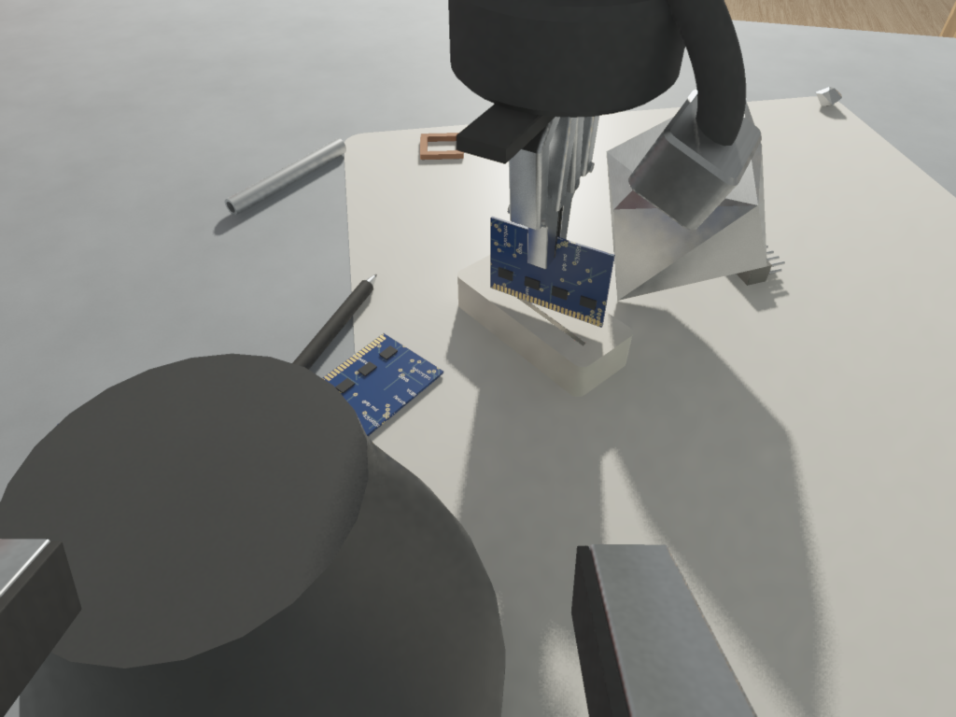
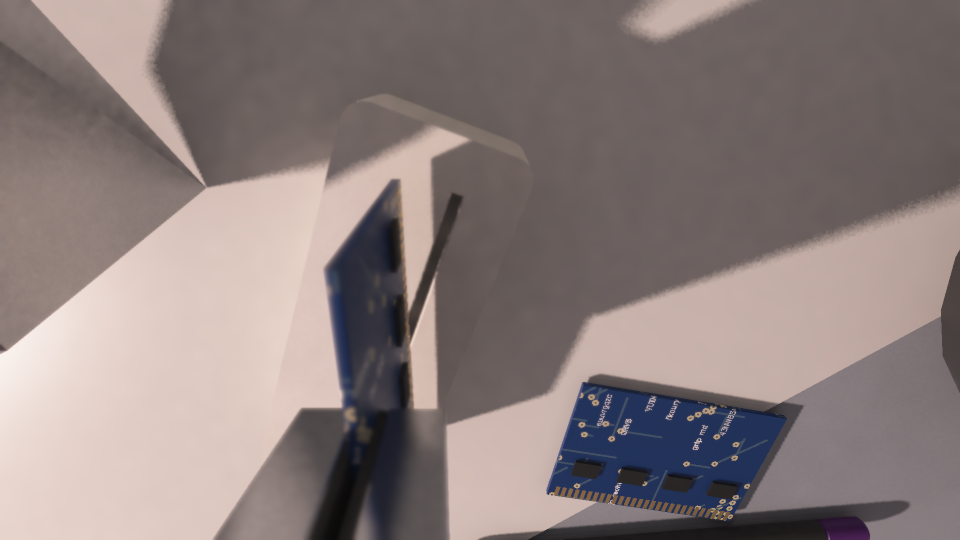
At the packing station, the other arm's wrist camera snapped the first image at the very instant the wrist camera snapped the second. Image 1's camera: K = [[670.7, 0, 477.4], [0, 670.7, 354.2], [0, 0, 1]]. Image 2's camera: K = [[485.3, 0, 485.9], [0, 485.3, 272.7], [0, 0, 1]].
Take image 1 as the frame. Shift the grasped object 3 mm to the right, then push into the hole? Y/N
No. That move goes the wrong way. Roll the grasped object 20 degrees clockwise, as seen from its rear end. Move the grasped object 3 mm to the left. Then push it straight in.
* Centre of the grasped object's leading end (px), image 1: (544, 306)
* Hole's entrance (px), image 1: (539, 311)
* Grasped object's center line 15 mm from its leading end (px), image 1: (546, 282)
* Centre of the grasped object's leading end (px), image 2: (405, 321)
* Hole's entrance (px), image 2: (412, 323)
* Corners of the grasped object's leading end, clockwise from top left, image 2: (391, 183), (400, 183), (415, 431), (408, 431)
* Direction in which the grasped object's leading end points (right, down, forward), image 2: [-0.01, -0.40, 0.92]
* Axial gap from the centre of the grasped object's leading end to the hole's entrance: 3 mm
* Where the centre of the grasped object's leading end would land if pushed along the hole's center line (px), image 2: (407, 313)
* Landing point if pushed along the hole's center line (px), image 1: (544, 311)
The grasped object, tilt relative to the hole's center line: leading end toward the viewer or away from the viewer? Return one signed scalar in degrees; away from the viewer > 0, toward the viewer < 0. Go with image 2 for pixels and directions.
0
